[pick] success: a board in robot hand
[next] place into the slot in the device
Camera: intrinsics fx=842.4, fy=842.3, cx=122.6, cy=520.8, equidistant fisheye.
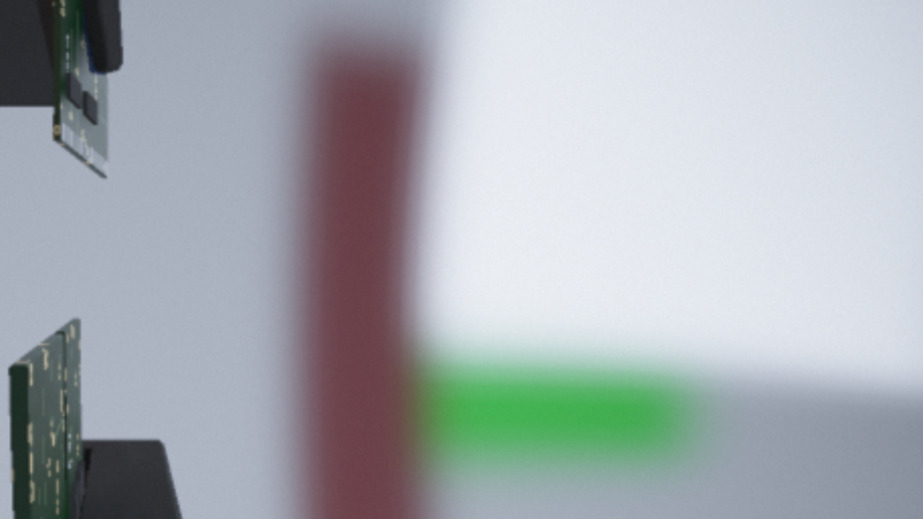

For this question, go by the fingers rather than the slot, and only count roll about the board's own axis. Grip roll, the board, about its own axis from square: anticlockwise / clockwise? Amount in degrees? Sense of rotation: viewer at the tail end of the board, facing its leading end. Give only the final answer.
anticlockwise, 27°
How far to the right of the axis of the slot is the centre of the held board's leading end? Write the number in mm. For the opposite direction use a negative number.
0.2
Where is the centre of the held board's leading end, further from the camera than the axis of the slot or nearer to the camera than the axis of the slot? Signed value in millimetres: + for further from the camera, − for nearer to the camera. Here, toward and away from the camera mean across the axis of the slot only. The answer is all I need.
7.0
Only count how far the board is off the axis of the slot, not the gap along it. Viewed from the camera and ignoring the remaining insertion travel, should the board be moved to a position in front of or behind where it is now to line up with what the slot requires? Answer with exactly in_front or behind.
in_front
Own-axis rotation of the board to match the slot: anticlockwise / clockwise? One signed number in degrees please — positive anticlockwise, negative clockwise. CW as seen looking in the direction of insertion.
12
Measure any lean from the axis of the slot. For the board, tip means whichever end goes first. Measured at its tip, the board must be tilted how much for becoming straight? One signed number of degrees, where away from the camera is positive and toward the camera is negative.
+4°
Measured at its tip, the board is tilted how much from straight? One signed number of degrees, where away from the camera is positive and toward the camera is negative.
-4°
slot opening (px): (84, 465)
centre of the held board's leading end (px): (83, 161)
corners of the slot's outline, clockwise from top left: (83, 446), (92, 446), (84, 488), (73, 488)
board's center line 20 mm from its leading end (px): (83, 76)
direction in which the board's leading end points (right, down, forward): [0.00, 0.98, 0.21]
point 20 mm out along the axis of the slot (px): (83, 374)
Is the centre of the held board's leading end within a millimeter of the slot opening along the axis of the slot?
no
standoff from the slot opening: 66.7 mm
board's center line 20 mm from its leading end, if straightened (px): (83, 74)
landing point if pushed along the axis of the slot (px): (84, 458)
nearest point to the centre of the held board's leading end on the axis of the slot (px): (82, 156)
